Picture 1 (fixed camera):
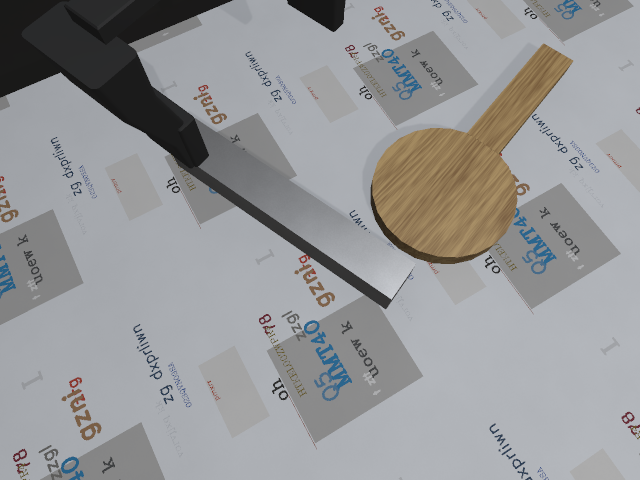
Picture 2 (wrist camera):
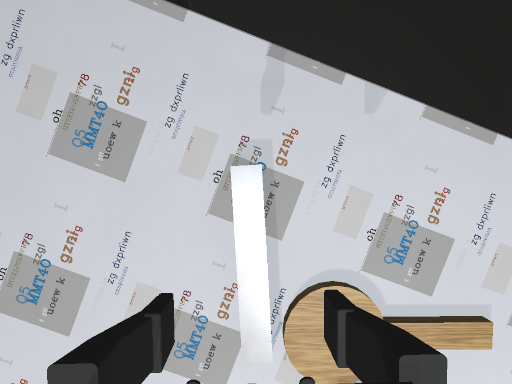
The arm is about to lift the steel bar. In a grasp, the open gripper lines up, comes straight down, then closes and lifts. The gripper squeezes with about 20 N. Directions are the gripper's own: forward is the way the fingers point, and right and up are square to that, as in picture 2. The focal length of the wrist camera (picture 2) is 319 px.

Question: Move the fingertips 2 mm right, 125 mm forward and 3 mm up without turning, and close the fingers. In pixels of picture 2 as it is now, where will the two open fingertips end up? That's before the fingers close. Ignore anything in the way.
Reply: [208, 252] and [293, 251]

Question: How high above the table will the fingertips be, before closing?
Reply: 18 mm

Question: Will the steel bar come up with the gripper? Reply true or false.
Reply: true

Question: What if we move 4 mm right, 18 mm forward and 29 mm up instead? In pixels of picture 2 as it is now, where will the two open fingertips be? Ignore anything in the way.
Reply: [188, 254] and [324, 252]

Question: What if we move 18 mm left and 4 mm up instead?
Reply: [138, 310] and [288, 307]
